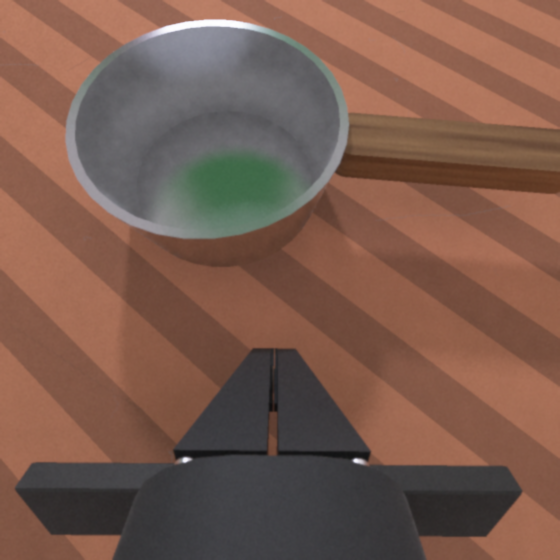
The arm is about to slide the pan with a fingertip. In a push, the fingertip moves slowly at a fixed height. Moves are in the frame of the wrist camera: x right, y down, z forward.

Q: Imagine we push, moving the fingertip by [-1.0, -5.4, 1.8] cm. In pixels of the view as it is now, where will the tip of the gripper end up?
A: [251, 220]

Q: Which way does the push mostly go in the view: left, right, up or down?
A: up

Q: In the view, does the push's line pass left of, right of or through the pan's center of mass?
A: Through it

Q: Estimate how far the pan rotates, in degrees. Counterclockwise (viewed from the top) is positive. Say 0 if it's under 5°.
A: 0
